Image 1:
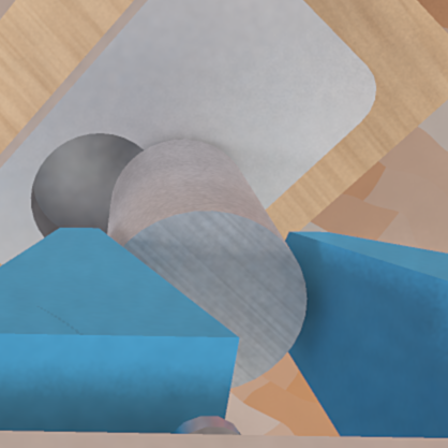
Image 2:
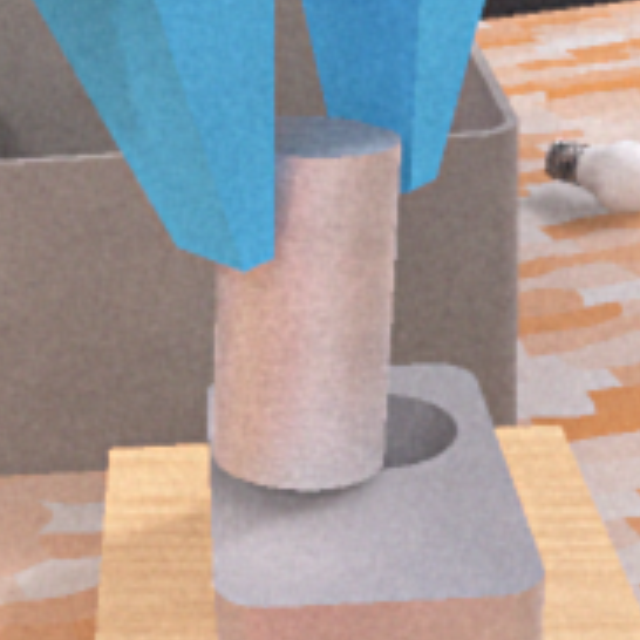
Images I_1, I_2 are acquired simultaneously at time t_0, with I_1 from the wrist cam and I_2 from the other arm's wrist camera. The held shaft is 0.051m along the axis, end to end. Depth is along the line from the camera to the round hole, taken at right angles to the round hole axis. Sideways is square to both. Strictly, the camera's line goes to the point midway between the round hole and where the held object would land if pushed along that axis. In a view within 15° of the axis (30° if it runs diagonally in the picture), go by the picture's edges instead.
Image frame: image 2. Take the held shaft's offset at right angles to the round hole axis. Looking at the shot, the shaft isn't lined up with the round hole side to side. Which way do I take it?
Right

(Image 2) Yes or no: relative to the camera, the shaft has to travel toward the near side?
No

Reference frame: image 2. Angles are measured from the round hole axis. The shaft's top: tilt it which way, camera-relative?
Toward the camera.

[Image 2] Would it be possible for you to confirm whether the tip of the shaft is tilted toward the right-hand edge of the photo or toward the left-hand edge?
It is tilted toward the left-hand edge.
